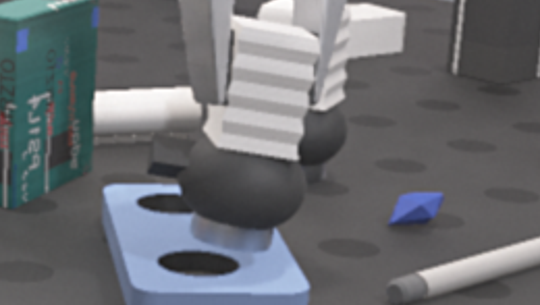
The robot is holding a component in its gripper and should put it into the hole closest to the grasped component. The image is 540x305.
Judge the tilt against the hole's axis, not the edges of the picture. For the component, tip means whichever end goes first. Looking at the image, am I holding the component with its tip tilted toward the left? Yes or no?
Yes
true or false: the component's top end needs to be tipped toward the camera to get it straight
true
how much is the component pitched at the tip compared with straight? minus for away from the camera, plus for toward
+5°
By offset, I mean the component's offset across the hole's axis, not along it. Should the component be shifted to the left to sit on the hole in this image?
Yes
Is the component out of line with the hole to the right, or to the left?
right
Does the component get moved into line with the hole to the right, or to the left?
left
